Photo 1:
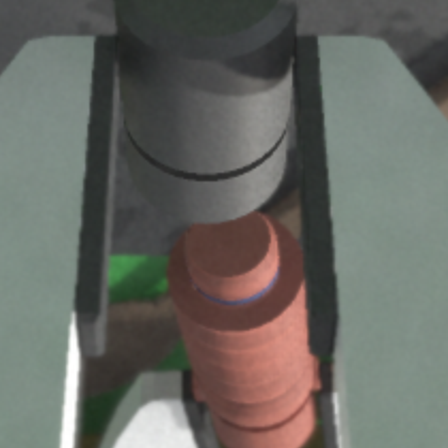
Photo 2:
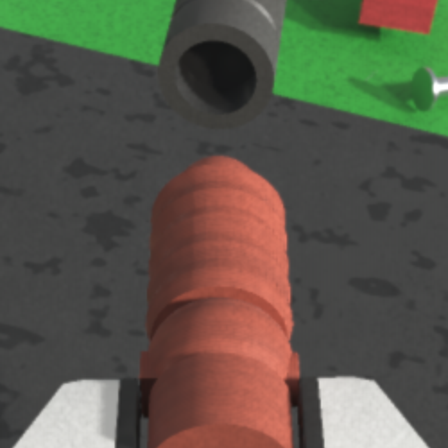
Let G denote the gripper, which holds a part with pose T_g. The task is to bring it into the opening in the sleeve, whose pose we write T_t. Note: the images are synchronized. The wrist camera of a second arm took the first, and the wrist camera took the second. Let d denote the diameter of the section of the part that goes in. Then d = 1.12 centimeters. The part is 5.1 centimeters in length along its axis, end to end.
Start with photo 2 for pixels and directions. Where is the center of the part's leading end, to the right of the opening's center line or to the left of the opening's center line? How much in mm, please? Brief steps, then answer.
Tip at (217, 188), opening at (215, 78)
Gap along the axis ≈ 22.7 mm
Pushed straight in, it lands at (234, 94)
Its miss has a component of 21.7 px to the right
Scale that way ≈ 7.02 px/mm
Offset = 21.7 / 7.02 = 3.1 mm
So: 3.1 mm right
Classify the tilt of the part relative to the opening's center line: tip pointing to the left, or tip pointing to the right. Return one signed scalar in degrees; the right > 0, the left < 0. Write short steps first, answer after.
Tip at (217, 188)
30 mm back along its center line: (219, 342)
If it were straight, that would be at (189, 343)
The difference has a component of 28.9 px to the right
At about 8.74 px/mm, that's 28.9 / 8.74 = 3.3 mm
Its back end leans asin(3.3 / 30) = 6° that way, so its tip points to the left
So: -6
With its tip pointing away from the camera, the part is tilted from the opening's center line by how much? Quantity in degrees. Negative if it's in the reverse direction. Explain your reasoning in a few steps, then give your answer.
If it were straight, the part would be seen about 36° from end-on
It's seen about 35° from end-on
Its back end leans 36 - 35 = 1° nearer to the camera, so its tip points further from the camera
So: 1
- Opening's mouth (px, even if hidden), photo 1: (206, 154)
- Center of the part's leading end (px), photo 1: (229, 240)
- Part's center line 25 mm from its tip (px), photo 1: (248, 333)
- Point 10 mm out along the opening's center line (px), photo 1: (206, 202)
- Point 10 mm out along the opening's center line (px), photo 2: (207, 117)
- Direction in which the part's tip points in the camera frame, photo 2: [-0.01, -0.74, 0.67]
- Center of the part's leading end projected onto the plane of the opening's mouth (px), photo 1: (231, 135)
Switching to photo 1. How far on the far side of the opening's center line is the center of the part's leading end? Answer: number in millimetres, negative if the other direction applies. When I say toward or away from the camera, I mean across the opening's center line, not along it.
2.4
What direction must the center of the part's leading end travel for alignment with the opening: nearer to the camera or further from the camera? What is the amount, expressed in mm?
2.4 mm nearer
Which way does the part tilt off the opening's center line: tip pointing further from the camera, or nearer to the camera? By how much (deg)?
1 degree further
